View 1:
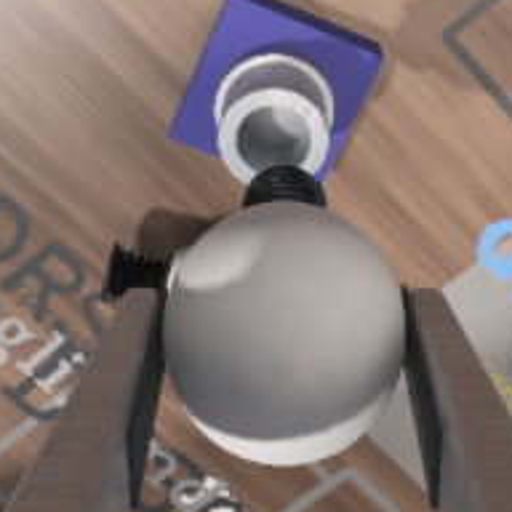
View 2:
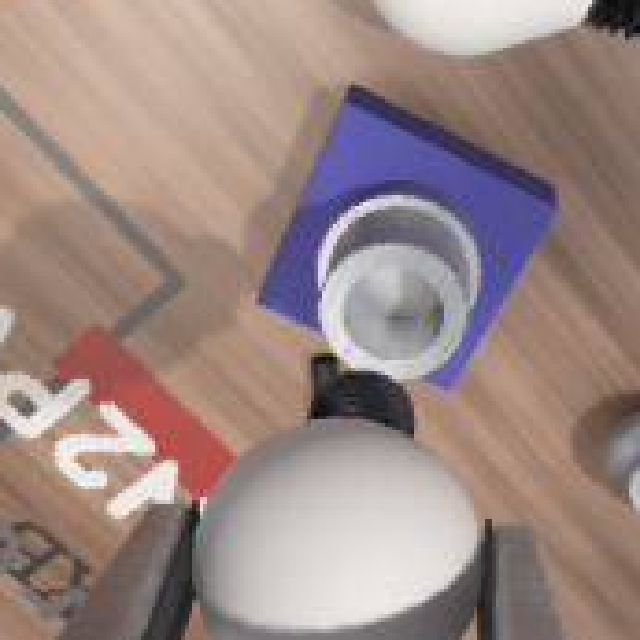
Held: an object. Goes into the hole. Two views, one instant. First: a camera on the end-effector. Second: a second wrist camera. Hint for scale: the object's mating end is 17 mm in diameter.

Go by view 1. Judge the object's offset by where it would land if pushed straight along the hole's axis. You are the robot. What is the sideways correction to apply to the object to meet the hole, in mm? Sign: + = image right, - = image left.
-3 mm
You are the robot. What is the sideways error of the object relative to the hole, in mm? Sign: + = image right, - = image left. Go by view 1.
+3 mm
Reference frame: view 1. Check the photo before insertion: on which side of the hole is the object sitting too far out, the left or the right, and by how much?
The right, 3 mm
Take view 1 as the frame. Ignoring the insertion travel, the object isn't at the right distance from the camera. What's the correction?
Move it farther from the camera.
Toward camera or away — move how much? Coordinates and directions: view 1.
2 mm away from the camera.
